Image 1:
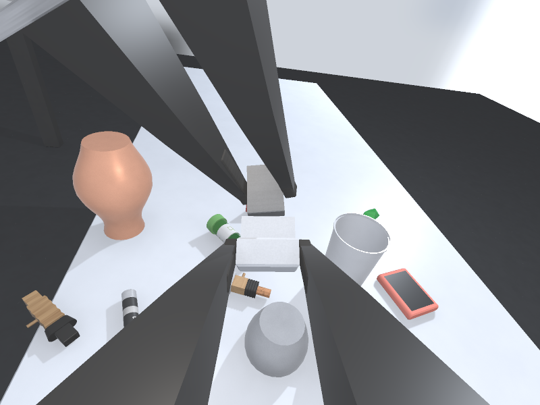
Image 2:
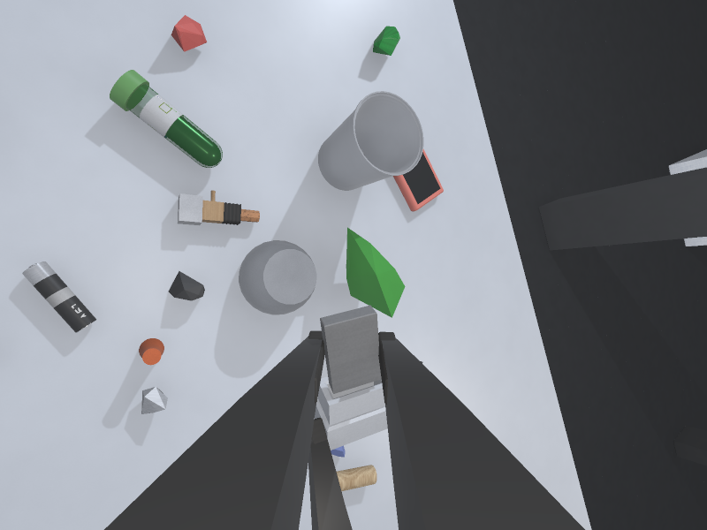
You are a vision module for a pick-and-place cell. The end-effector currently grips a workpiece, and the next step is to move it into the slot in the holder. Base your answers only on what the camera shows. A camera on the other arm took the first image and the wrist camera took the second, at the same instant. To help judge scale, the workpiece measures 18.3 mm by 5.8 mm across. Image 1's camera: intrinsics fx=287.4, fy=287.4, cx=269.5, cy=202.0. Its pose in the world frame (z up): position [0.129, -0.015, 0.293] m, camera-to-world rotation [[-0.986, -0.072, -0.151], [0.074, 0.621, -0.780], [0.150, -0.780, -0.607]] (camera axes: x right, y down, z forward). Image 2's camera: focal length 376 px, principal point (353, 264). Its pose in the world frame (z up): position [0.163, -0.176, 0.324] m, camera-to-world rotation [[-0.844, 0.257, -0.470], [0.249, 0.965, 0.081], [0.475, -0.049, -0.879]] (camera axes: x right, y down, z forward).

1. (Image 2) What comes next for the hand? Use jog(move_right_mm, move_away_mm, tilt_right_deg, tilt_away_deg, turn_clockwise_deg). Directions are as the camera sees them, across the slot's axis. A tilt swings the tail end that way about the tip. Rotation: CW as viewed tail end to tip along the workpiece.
jog(0.0, 2.3, 6, -5, -4)

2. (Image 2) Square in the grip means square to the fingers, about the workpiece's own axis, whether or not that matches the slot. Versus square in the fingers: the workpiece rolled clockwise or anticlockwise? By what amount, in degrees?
20° anticlockwise

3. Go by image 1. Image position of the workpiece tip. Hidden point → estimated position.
(266, 214)

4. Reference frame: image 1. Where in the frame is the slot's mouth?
(268, 220)

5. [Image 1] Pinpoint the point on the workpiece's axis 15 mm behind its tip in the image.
(265, 189)

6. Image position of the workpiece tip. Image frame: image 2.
(355, 382)

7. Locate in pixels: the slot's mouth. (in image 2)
(355, 381)

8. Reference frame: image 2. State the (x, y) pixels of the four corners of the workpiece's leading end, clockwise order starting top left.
(329, 384), (375, 370), (381, 379), (333, 394)

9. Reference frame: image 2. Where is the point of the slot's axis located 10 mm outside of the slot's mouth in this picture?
(355, 362)

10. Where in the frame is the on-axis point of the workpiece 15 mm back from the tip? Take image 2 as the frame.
(351, 348)

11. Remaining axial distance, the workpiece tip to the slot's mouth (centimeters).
0.2 cm

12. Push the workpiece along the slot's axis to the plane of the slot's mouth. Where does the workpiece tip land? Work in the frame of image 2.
(355, 386)

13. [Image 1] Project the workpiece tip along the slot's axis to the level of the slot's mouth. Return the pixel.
(266, 219)
